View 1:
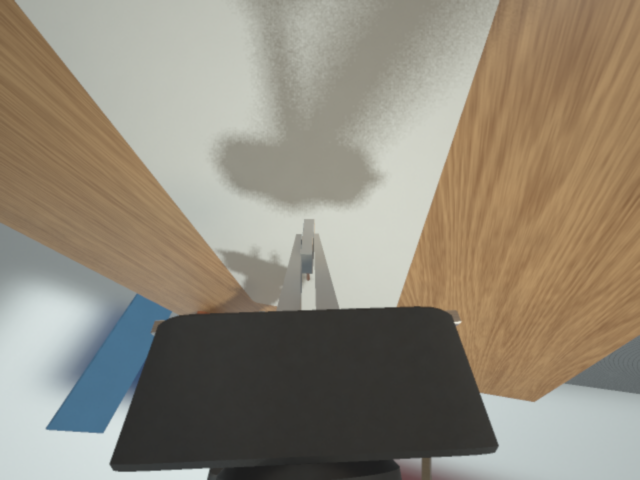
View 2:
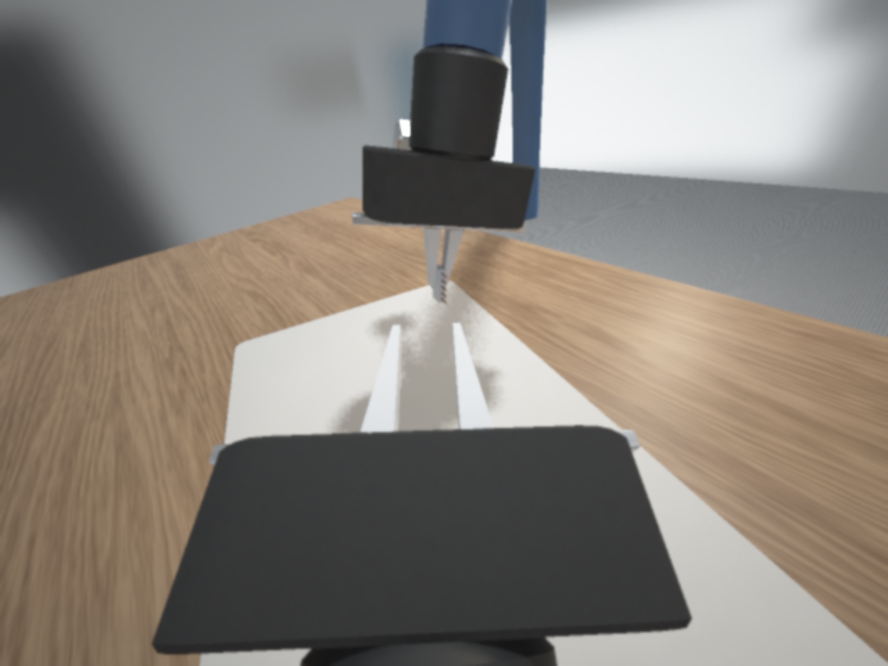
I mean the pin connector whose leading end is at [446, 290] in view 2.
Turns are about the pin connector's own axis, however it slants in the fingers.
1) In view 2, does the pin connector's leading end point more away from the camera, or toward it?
Toward
